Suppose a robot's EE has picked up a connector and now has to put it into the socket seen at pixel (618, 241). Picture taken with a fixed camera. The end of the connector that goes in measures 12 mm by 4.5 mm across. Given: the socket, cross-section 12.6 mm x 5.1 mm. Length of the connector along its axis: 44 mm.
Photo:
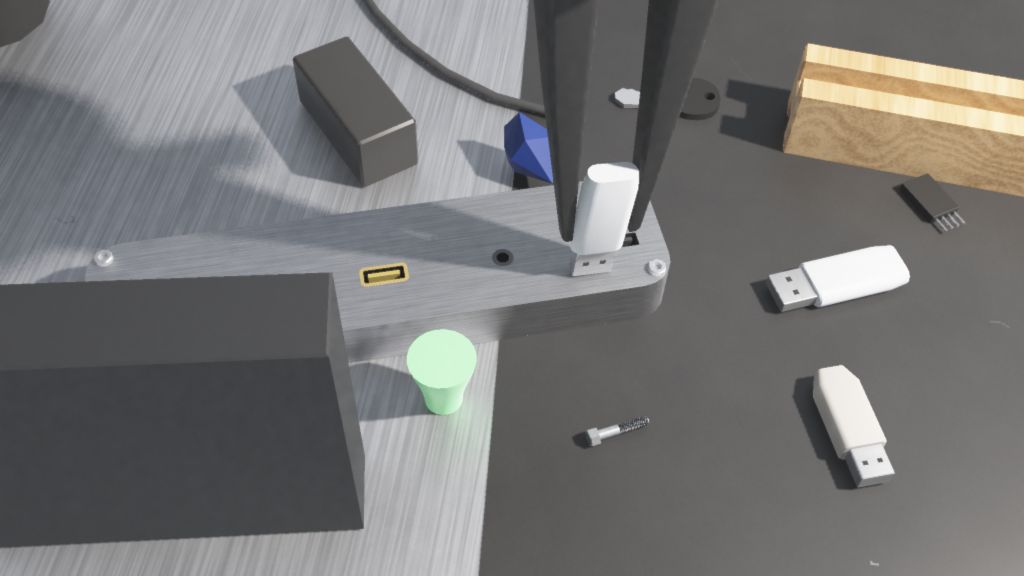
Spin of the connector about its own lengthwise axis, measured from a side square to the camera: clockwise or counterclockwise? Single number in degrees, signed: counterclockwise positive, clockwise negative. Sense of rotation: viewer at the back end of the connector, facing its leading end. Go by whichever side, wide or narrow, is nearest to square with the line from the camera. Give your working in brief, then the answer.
Across its leading end, its midline runs from [570, 270] to [608, 266]
Square to the camera, that would run from [570, 263] to [608, 273]
So it's rolled about 26° counterclockwise
Answer: 26
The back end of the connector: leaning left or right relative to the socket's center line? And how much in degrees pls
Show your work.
Leading end at [589, 268]
30 mm back along its center line: [605, 205]
If it were straight, that would be at [598, 204]
The difference has a component of 7.1 px right
At about 3.54 px/mm, that's 7.1 / 3.54 = 2.0 mm
Its back end leans asin(2.0 / 30) = 4° that way, so its leading end points left
Answer: Right, 4°
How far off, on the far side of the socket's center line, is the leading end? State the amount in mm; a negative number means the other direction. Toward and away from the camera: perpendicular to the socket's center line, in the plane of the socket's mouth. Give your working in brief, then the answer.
Leading end at [589, 268], socket at [618, 241]
Gap along the axis ≈ 0.6 mm
Pushed straight in, it lands at [589, 269]
Its miss has a component of 32.3 px toward the camera
Scale that way ≈ 2.54 px/mm
Offset = 32.3 / 2.54 = 12.7 mm
Answer: -12.7
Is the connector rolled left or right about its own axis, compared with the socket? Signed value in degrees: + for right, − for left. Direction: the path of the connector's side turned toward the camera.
1
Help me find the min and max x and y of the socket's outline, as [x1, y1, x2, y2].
[596, 232, 639, 250]
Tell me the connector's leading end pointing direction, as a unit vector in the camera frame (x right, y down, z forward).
[-0.09, 0.59, 0.80]
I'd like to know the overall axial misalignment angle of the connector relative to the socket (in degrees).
4°
